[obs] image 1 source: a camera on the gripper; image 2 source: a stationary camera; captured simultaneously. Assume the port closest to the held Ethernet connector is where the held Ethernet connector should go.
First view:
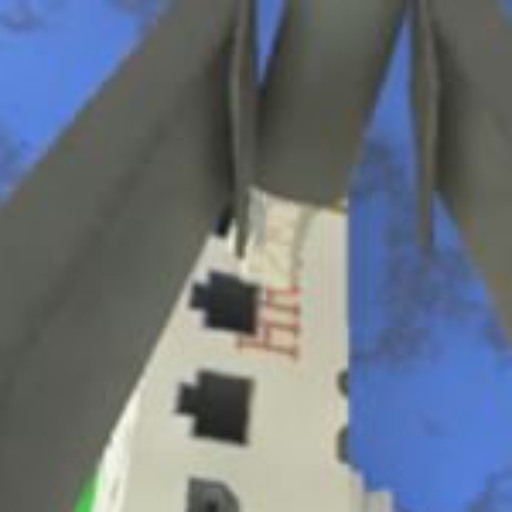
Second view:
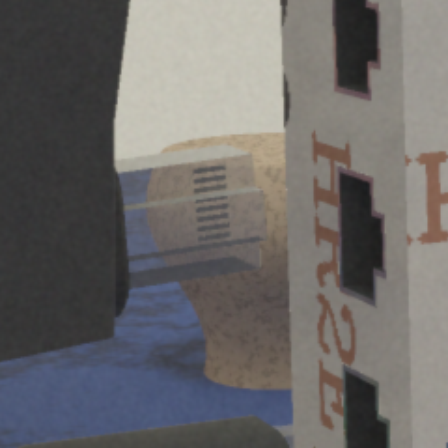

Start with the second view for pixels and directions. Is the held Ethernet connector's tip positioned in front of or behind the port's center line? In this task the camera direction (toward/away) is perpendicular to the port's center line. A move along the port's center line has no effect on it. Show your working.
The second view: tip at [245, 205], port at [356, 235]
The first view: tip at [266, 262], port at [232, 303]
Let g be the gap along the axis, d the offset away from the second view's camera, and s the offset downward in the second view
s ≈ -4.2 mm
In the second view it looks 10.6 mm out along the axis: 0.9 g + 0.43 d = 10.6
In the first view it looks 2.8 mm across the axis (right is positive): 0.94 d - 0.33 s = 2.8
Solving: g = 11.1 mm, d = 1.5 mm
Final answer: behind
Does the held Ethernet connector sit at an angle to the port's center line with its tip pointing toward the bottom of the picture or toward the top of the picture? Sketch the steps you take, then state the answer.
Tip at [245, 205]
10 mm back along its center line: [151, 219]
If it were straight, that would be at [151, 215]
The difference has a component of 4.0 px toward the bottom of the picture
At about 10.15 px/mm, that's 4.0 / 10.15 = 0.4 mm
Its tail end leans asin(0.4 / 10) = 2° that way, so its tip points toward the top of the picture
Final answer: up
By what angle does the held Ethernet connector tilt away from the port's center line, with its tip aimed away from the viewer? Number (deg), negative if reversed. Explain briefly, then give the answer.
Tip at [245, 205]
10 mm back along its center line: [151, 219]
If it were straight, that would be at [151, 215]
The difference has a component of 0.8 px away from the viewer
At about 3.55 px/mm, that's 0.8 / 3.55 = 0.2 mm
Its tail end leans asin(0.2 / 10) = 1° that way, so its tip points toward the viewer
Final answer: -1
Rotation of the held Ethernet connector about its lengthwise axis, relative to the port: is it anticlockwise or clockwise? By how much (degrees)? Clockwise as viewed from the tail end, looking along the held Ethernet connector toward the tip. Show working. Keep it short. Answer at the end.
Across its tip, its midline runs from [240, 148] to [249, 262]
Matched to the port, that would run from [240, 148] to [249, 262]
So it's rolled about 0°
Final answer: 0°
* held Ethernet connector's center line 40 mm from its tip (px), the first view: [345, 3]
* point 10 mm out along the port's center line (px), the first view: [248, 247]
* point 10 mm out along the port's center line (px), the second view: [265, 245]
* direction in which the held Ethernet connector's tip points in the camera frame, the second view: [0.96, -0.12, 0.26]
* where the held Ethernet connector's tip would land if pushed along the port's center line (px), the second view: [345, 195]
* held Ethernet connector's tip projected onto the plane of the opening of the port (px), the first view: [247, 324]
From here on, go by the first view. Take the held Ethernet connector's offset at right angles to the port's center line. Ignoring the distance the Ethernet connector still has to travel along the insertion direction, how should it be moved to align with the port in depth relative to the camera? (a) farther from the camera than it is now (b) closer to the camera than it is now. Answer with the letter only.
a
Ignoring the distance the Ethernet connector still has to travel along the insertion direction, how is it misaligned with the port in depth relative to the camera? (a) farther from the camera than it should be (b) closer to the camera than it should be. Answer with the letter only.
b
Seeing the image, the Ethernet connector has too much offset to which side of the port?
The right
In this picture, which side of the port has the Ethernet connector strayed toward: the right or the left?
It has strayed toward the right.
